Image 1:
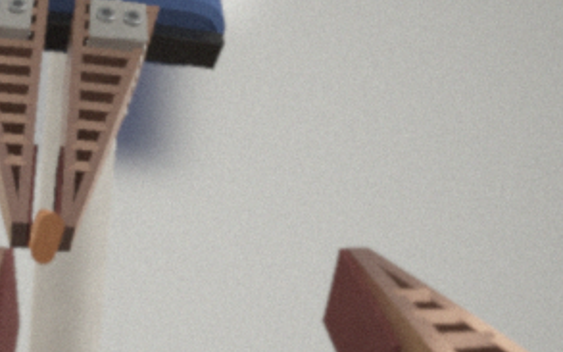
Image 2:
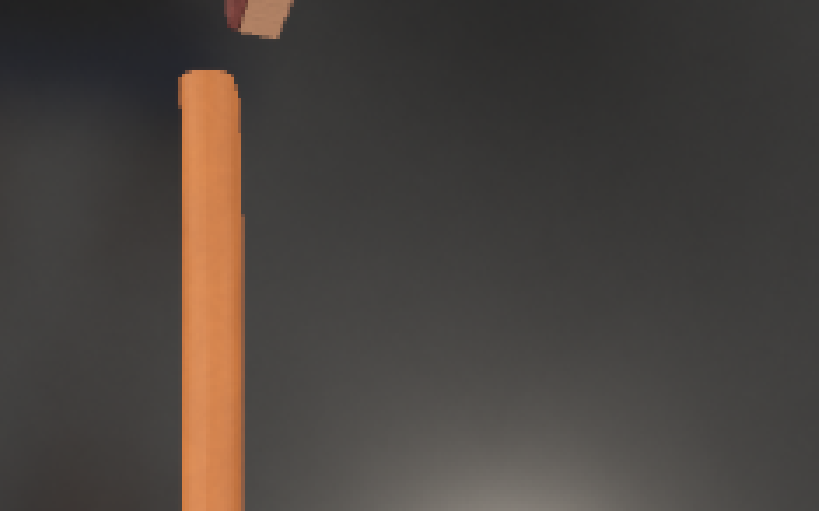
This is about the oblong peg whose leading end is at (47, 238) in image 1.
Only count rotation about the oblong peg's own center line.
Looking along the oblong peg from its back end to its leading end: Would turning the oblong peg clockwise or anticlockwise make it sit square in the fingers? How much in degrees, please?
Clockwise, 13.8°

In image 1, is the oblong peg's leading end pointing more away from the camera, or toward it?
Toward

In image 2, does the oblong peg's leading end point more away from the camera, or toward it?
Away

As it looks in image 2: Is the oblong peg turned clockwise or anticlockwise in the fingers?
Anticlockwise
